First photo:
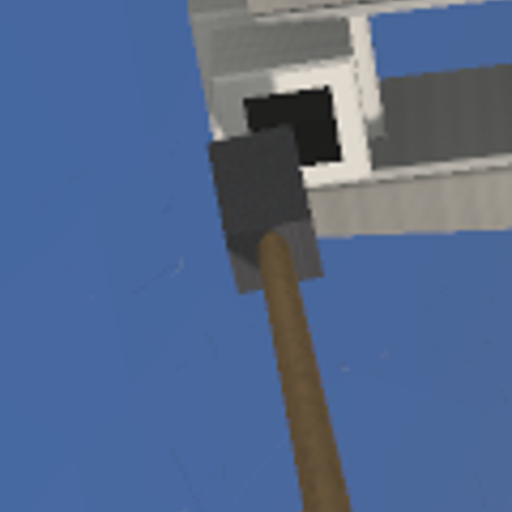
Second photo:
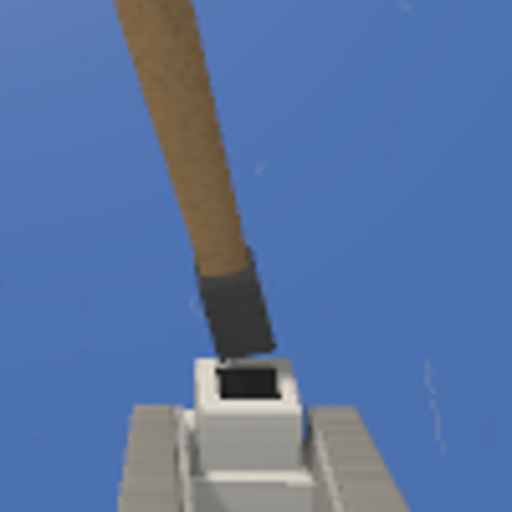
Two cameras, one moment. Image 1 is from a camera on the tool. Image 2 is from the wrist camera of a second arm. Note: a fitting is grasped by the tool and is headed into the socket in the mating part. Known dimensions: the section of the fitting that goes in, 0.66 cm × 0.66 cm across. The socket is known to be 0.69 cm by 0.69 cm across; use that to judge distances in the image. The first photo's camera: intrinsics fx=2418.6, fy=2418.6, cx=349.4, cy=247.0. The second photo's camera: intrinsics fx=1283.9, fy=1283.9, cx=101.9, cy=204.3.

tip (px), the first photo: (255, 161)
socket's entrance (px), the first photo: (293, 130)
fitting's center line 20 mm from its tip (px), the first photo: (296, 358)
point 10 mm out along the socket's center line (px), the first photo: (298, 197)
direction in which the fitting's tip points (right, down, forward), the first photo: [-0.17, -0.73, 0.66]
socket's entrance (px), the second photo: (247, 382)
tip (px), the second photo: (244, 341)
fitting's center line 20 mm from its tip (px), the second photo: (204, 192)
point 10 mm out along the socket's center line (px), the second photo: (251, 304)
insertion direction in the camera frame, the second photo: [0.00, 0.91, 0.41]
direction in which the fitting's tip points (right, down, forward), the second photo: [0.27, 0.85, 0.46]
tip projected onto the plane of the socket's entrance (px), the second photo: (243, 367)
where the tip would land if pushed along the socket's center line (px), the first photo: (253, 138)
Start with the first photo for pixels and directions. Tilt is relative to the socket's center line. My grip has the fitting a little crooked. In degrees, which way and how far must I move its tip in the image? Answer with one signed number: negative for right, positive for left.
-6°
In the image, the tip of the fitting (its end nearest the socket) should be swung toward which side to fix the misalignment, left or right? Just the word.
right
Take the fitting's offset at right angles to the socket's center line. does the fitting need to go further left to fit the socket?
no
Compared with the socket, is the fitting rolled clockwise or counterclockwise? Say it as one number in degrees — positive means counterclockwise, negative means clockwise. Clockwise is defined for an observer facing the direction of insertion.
1
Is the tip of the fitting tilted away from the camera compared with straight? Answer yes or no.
no
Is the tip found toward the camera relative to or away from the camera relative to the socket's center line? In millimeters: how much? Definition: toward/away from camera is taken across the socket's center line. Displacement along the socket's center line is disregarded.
1 mm away
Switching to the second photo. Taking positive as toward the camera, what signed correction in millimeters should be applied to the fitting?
+3 mm
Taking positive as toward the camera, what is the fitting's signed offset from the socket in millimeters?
-3 mm
